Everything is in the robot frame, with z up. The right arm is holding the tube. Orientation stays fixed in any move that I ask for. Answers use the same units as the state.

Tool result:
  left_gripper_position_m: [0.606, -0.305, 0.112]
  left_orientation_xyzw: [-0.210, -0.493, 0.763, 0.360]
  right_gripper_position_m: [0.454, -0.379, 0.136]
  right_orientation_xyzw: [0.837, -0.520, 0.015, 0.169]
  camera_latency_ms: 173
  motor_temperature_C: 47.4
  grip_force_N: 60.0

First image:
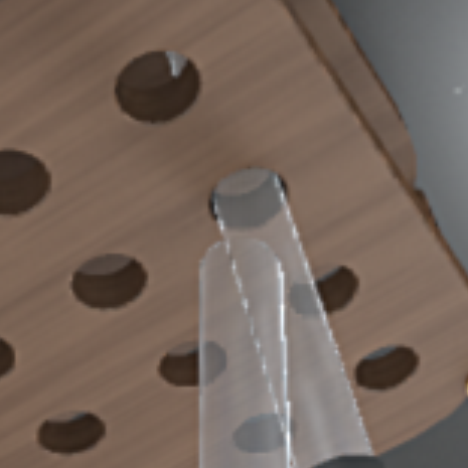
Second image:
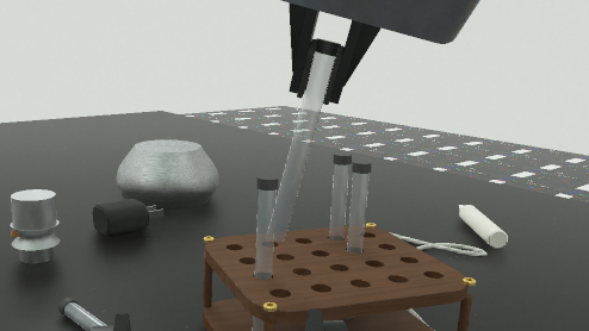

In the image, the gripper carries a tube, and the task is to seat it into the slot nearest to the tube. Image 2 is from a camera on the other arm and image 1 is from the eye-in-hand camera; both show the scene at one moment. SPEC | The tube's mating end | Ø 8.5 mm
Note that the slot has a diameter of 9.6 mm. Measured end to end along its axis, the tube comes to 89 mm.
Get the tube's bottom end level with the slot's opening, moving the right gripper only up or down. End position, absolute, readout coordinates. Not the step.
[0.454, -0.379, 0.111]
